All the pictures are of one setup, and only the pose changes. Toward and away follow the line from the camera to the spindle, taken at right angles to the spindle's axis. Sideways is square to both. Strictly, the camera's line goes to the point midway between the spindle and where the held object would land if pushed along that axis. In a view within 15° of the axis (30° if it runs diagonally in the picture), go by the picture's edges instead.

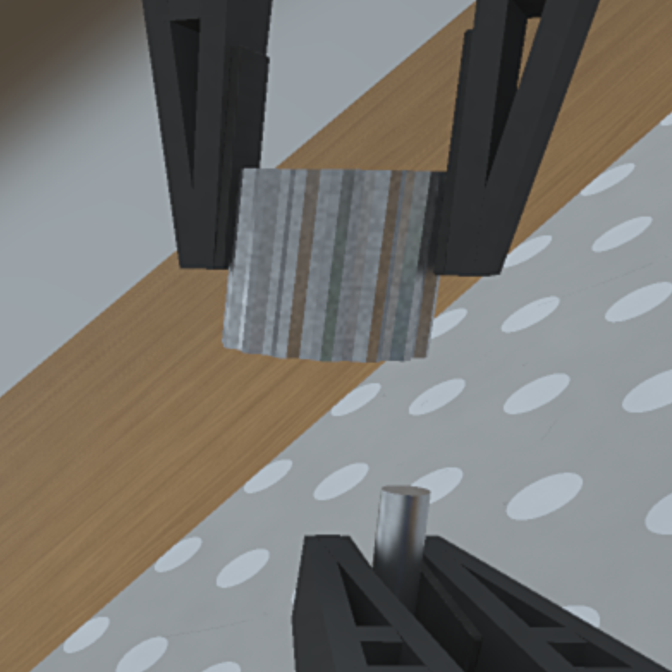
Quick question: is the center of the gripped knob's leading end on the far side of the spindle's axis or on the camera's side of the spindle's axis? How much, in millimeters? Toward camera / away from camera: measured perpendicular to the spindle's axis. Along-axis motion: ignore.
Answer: Far side, 13.3 mm
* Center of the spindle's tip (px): [405, 490]
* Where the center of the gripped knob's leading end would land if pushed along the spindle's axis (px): [311, 460]
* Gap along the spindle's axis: 13.2 mm

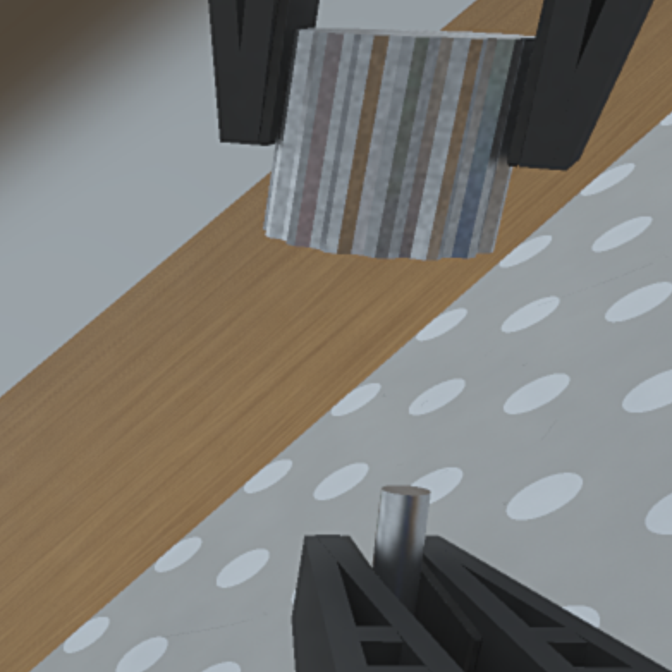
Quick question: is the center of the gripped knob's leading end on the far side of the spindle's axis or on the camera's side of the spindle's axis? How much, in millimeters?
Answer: Far side, 3.3 mm
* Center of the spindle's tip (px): [405, 490]
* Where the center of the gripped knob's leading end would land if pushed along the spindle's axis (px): [349, 479]
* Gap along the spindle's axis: 25.9 mm

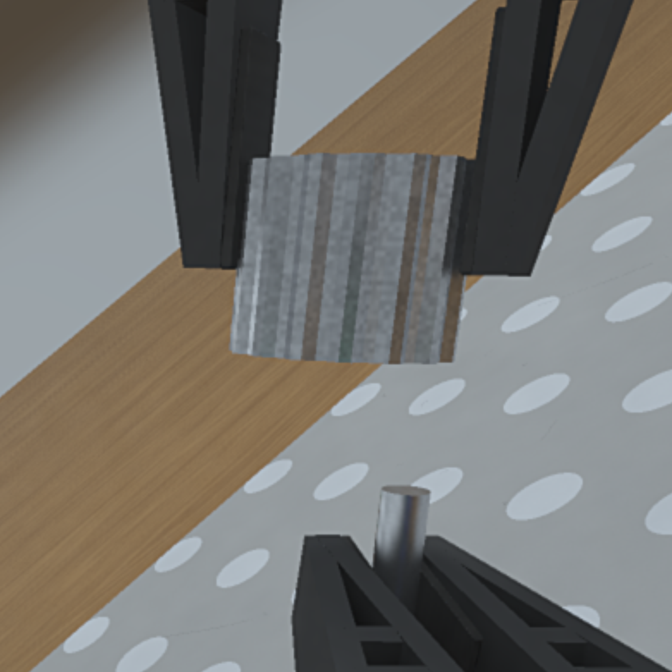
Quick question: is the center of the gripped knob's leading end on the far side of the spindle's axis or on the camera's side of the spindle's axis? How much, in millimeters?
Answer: Far side, 1.6 mm
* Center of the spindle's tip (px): [405, 490]
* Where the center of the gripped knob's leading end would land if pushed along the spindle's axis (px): [326, 481]
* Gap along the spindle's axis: 13.8 mm

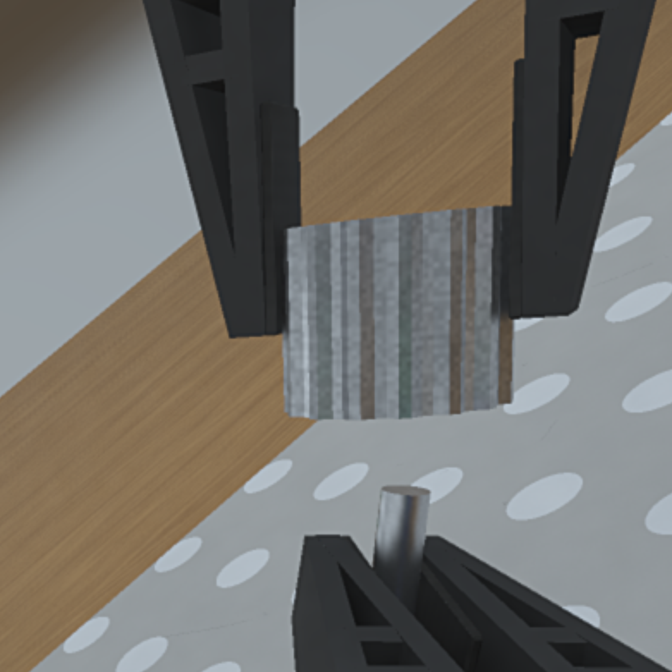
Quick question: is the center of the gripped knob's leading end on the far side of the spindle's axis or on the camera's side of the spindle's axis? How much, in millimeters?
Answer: Far side, 3.4 mm
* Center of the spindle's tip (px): [405, 490]
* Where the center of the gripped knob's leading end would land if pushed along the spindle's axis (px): [386, 482]
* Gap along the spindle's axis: 8.4 mm

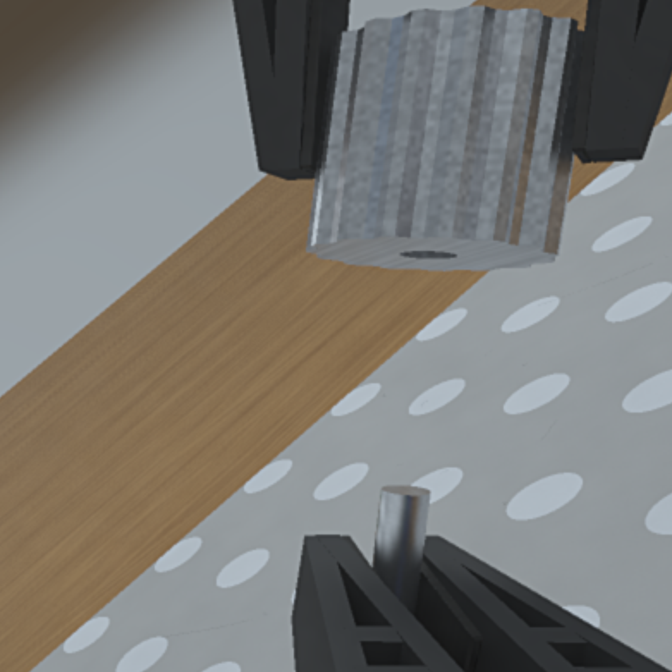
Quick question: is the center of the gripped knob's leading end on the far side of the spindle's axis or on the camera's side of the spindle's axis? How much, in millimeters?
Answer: Camera's side, 4.3 mm
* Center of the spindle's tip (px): [405, 490]
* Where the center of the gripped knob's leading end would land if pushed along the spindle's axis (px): [398, 498]
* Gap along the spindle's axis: 24.5 mm

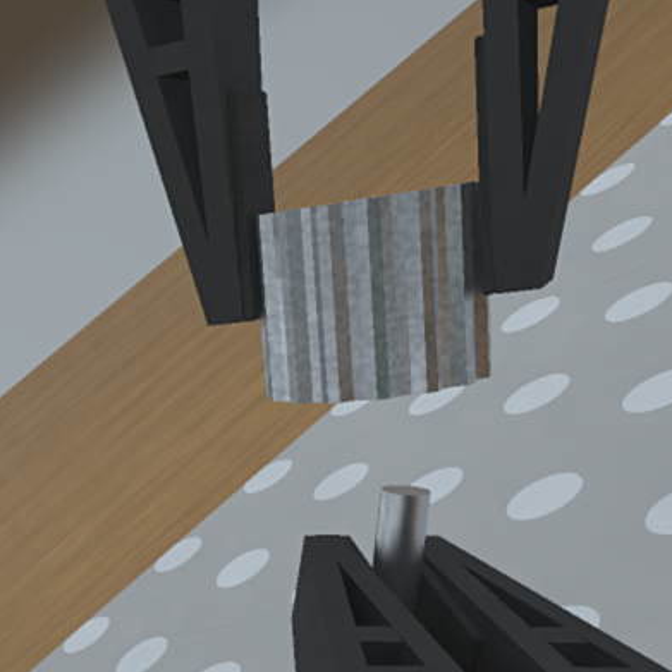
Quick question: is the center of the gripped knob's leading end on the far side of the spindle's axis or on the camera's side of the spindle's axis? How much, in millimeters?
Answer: Far side, 4.4 mm
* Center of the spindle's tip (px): [405, 490]
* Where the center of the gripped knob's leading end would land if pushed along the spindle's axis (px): [365, 479]
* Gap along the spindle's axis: 10.5 mm

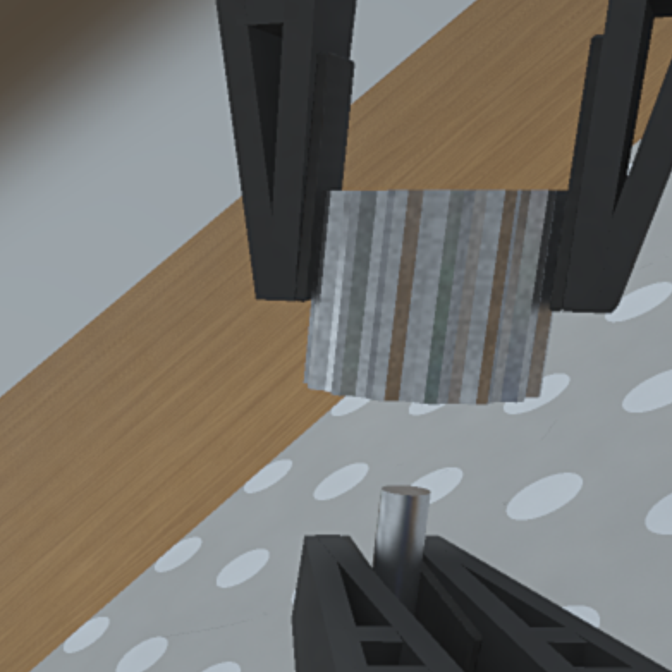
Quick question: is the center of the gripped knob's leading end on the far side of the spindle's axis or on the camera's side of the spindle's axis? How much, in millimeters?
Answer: 0.0 mm
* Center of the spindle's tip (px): [405, 490]
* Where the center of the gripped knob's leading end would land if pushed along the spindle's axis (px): [405, 490]
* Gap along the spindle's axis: 11.0 mm

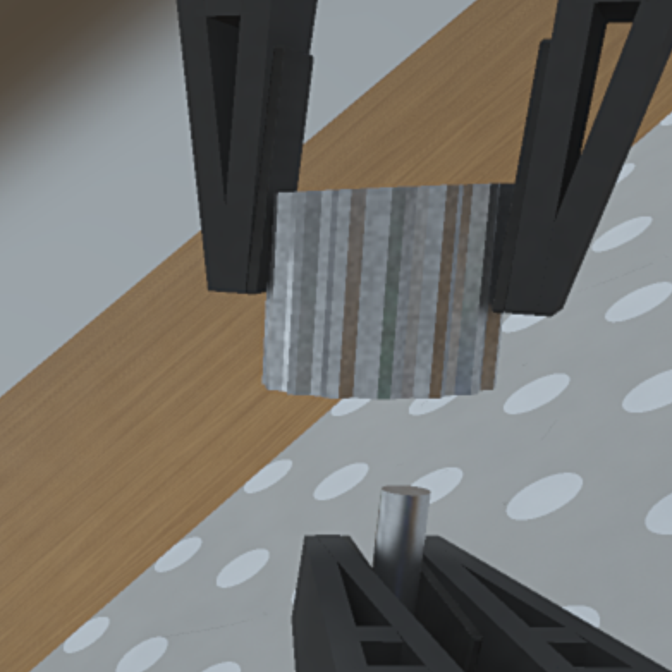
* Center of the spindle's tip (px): [405, 490]
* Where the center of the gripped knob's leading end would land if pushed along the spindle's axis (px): [363, 488]
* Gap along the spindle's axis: 11.2 mm
